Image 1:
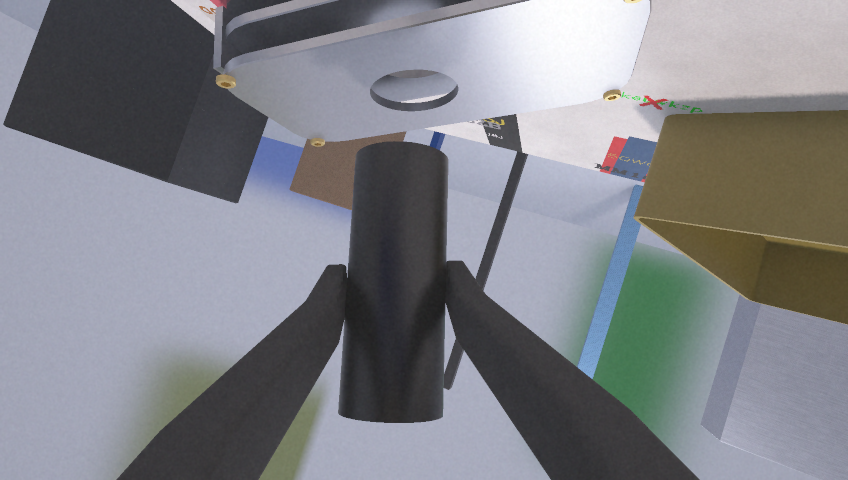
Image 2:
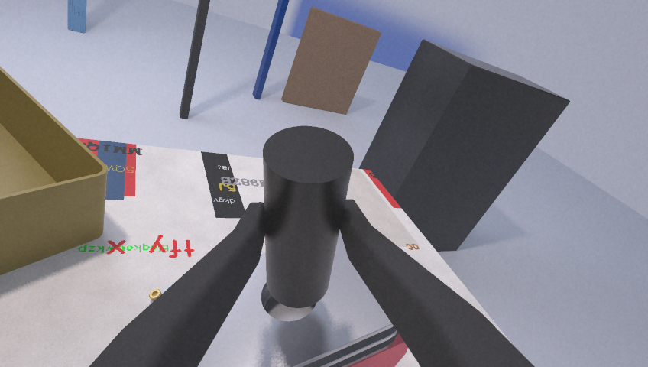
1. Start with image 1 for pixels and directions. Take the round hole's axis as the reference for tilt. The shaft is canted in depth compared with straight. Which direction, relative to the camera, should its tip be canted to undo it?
Toward the camera
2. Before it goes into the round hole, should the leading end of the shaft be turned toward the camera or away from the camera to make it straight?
toward
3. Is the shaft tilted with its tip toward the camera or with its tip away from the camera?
It's tilted 3° with its tip away from the camera.
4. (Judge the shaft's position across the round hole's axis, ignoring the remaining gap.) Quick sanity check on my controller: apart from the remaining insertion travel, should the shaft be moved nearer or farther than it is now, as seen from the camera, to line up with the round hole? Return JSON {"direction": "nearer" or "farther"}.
{"direction": "farther"}
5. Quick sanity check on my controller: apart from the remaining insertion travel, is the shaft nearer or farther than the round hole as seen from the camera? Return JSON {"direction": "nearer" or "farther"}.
{"direction": "nearer"}
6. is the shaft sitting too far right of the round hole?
no
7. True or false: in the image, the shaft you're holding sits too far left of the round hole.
True
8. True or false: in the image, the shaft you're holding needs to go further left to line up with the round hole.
False
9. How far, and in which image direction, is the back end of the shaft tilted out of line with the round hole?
4° to the left
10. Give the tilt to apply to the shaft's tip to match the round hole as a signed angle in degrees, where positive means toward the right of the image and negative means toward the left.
-4°
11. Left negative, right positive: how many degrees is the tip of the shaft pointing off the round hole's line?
4°
